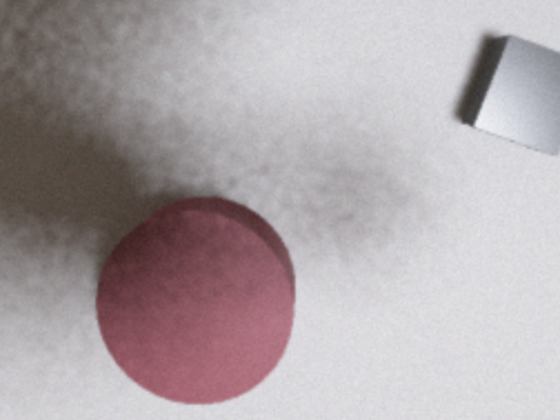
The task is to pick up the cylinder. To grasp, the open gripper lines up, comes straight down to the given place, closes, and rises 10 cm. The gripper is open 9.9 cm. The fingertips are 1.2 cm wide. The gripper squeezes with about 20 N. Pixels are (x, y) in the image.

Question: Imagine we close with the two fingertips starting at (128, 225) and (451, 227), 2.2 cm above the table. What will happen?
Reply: A finger hits the cylinder on the way in.
